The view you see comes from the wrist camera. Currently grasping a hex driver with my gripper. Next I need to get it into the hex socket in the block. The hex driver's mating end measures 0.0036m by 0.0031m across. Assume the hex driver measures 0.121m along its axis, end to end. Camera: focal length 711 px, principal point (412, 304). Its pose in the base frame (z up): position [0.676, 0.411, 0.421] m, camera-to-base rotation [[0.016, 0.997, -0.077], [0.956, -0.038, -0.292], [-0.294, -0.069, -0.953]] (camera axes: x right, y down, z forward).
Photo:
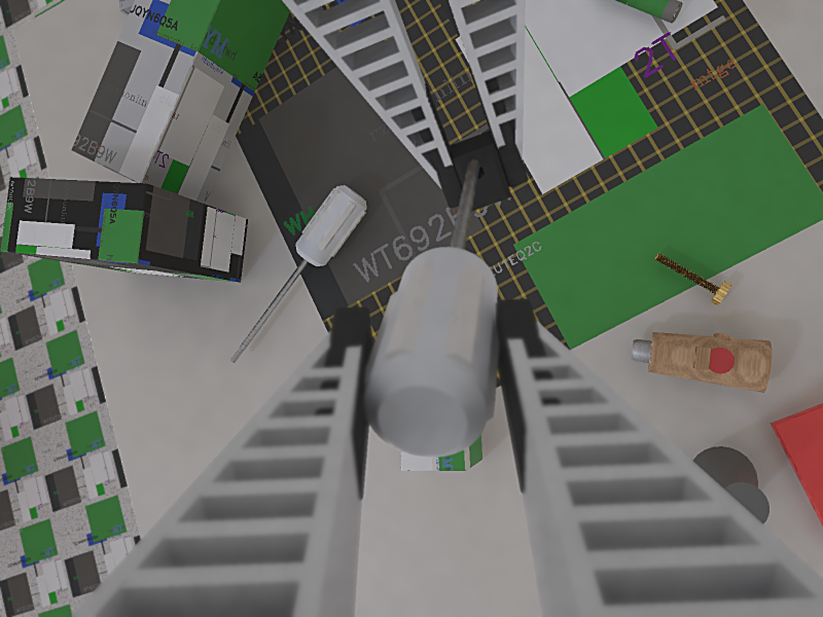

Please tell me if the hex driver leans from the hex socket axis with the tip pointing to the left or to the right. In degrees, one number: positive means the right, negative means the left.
+8.4
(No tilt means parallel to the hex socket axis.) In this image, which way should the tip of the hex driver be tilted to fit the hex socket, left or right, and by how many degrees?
Left, 8.4 degrees
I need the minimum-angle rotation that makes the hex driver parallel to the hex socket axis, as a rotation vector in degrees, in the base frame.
[-7, 0, 5]
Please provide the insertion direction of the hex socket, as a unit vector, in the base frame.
[-0.55, -0.24, -0.80]
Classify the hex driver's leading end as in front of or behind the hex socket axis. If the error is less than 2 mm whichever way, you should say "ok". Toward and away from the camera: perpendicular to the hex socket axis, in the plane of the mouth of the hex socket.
in front
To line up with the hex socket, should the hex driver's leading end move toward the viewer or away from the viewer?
away
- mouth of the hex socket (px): (477, 172)
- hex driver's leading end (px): (474, 164)
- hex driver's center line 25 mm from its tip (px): (467, 195)
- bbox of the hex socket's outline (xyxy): [471, 166, 484, 178]
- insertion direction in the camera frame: [0.00, -0.49, 0.87]
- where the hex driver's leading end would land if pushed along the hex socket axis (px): (473, 161)
